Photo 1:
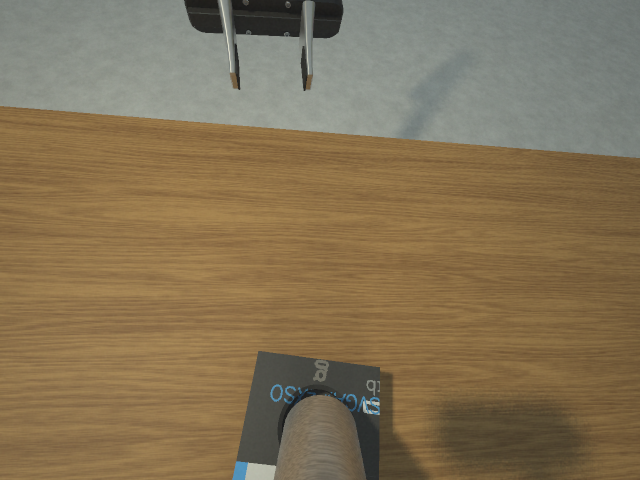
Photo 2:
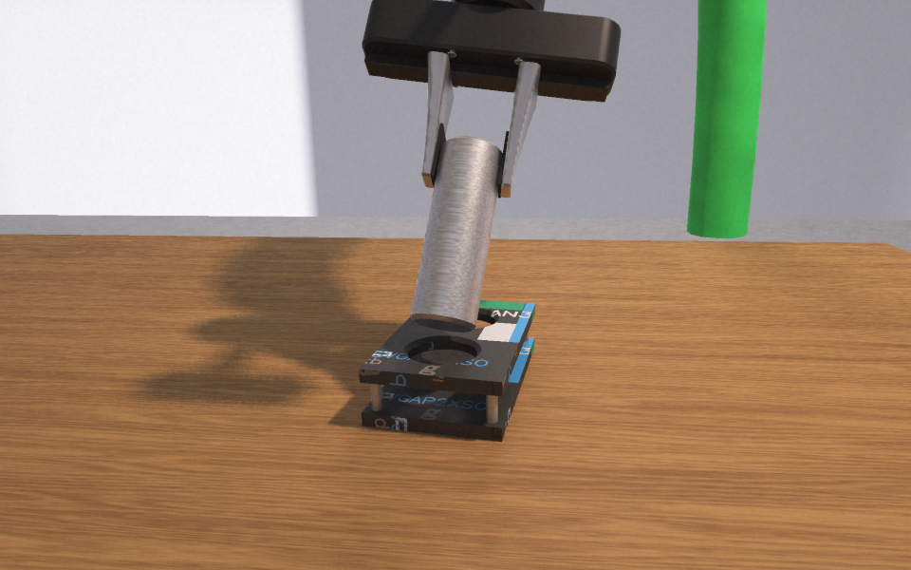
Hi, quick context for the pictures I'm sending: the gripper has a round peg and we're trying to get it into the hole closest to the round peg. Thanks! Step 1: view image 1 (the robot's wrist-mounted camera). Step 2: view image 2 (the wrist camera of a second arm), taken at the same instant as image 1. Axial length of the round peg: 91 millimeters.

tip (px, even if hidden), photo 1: [319, 428]
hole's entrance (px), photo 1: [317, 427]
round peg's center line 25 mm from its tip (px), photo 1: [319, 471]
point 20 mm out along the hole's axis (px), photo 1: [322, 429]
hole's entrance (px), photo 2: [442, 349]
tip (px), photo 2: [442, 325]
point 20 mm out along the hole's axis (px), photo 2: [441, 309]
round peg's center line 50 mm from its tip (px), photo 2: [459, 225]
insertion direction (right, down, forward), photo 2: [0.01, 0.96, 0.28]
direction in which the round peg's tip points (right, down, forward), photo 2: [-0.16, 0.96, -0.22]
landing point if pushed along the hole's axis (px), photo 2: [442, 349]
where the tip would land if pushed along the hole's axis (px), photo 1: [316, 427]
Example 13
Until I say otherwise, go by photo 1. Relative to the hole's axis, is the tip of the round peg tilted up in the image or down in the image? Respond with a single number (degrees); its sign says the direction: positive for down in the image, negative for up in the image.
-30
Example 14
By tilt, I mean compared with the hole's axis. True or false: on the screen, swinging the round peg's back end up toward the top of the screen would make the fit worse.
False
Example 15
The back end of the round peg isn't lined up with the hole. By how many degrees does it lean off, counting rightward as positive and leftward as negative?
-6°
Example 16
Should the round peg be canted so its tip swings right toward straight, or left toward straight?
Left
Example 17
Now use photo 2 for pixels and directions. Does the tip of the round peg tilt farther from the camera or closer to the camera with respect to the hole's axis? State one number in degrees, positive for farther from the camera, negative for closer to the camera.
-29
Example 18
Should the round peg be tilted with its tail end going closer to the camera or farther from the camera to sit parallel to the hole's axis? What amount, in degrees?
closer, 29°
